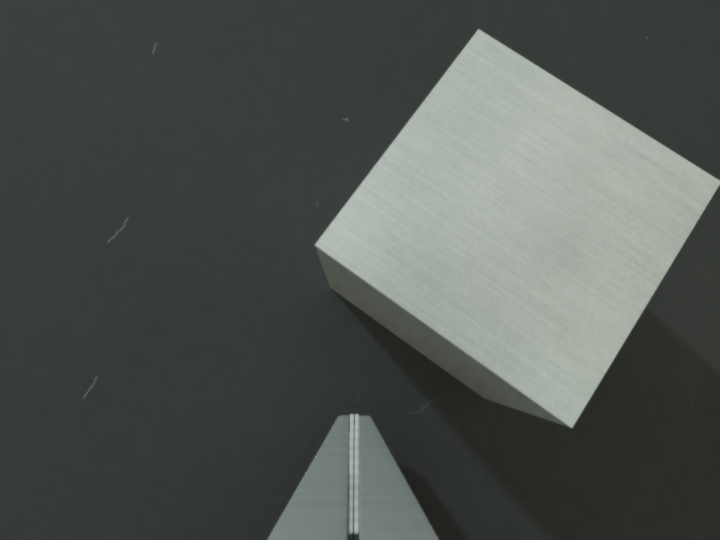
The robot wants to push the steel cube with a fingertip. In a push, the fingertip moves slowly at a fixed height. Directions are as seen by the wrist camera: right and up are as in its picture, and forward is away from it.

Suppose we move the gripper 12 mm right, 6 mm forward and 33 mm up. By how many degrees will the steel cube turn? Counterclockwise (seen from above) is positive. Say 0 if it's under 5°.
-11

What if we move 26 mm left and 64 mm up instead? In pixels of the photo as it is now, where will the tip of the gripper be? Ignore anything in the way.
(253, 171)

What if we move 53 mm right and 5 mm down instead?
(561, 439)
